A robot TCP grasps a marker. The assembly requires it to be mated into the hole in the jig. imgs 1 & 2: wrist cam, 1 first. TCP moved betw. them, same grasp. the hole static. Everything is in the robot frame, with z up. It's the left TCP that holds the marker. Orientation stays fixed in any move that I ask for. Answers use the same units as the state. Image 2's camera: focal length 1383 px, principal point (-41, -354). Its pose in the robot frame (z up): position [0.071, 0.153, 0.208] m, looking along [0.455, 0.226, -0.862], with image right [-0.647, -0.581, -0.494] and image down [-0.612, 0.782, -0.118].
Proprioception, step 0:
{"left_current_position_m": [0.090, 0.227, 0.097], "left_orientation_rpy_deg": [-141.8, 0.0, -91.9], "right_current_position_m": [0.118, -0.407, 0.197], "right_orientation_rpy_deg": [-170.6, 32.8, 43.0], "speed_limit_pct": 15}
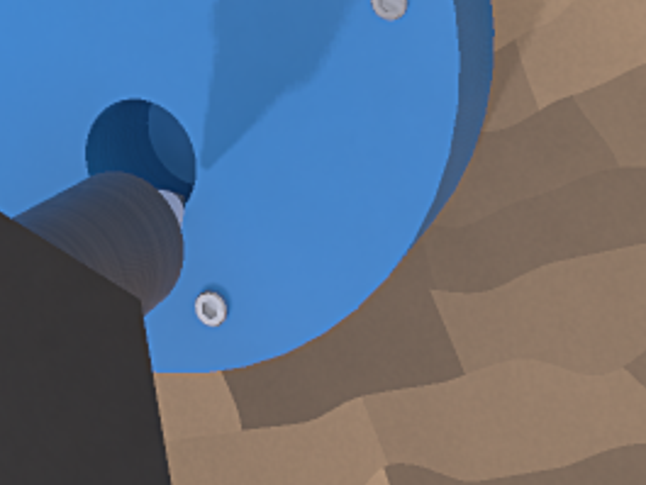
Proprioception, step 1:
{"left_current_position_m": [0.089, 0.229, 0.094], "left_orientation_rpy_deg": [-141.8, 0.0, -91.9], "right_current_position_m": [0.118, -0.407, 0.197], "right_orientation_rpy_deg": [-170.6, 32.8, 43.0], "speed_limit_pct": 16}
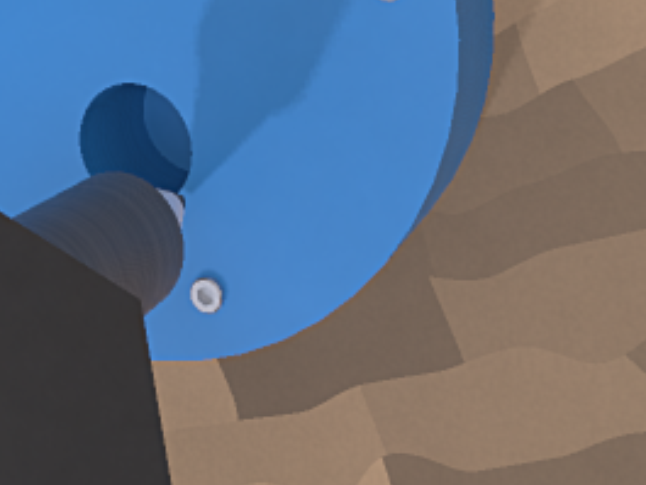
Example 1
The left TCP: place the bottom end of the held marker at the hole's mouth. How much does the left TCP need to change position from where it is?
[0.009, 0.000, -0.002]
